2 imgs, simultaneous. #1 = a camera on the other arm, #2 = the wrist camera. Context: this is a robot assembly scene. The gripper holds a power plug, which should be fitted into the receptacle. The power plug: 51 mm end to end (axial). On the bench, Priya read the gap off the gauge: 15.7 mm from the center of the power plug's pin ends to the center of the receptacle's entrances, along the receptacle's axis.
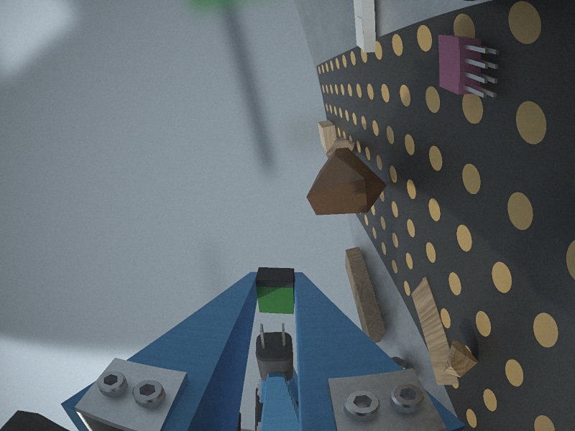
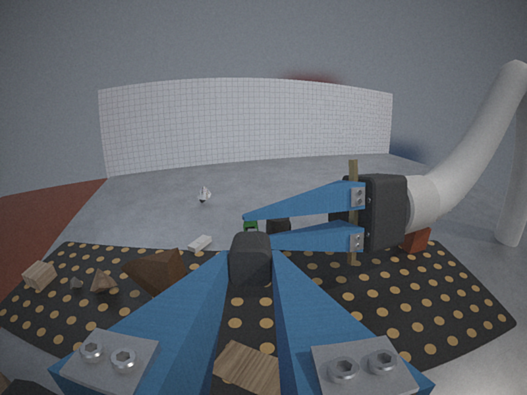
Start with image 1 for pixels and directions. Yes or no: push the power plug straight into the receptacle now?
No. Twist the power plug 7° anticlockwise, as seen from its back end. Move the power plug 4.0 mm to the right and 1.5 mm further from the camera. Then push it straight in.
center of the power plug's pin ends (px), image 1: x=272, y=327
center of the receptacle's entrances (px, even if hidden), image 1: x=277, y=306
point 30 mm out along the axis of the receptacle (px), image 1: x=279, y=338
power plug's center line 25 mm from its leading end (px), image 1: x=274, y=350
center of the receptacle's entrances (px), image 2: x=251, y=236
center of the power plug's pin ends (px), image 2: x=252, y=238
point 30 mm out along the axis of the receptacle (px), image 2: x=249, y=250
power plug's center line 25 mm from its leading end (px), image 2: x=251, y=251
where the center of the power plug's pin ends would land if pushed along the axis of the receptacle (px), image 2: x=253, y=231
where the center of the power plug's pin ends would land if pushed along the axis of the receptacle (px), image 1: x=270, y=309
